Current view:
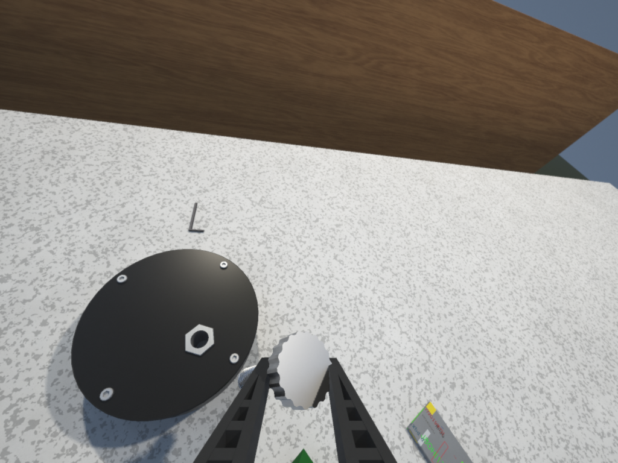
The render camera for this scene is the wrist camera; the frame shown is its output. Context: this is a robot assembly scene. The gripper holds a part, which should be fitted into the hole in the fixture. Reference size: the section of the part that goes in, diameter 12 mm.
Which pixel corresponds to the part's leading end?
[247, 379]
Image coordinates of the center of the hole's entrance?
[199, 339]
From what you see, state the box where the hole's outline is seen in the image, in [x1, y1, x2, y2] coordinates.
[190, 330, 208, 348]
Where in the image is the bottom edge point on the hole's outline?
[197, 348]
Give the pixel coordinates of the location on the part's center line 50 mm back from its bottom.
[293, 369]
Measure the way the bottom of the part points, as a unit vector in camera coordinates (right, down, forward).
[-0.59, 0.50, 0.64]
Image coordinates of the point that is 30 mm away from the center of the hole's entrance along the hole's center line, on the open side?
[194, 329]
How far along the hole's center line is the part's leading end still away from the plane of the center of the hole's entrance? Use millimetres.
Unclear from nearly end-on: probably 26 to 48 mm. A side view would settle it.
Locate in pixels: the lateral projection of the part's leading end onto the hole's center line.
[192, 324]
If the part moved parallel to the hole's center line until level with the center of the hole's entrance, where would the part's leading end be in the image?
[244, 384]
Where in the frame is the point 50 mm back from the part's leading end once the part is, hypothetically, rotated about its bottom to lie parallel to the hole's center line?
[253, 369]
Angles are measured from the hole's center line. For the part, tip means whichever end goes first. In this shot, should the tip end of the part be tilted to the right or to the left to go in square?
It should be tilted to the right.
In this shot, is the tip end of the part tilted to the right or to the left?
It's tilted to the left.
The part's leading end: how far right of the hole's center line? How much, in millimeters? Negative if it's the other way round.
37.9
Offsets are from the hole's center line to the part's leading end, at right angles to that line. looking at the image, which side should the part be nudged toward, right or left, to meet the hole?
left
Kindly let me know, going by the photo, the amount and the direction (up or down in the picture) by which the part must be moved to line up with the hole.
Up, 28.5 mm
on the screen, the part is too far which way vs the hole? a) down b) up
a
